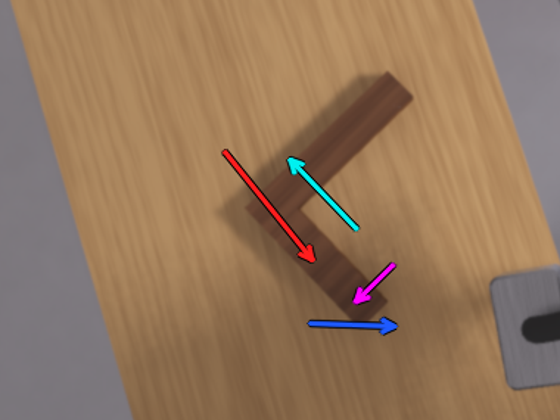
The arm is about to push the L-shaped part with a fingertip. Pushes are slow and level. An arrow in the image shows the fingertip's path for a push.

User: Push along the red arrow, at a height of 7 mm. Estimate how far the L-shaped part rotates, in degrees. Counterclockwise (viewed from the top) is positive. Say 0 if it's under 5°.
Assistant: 37
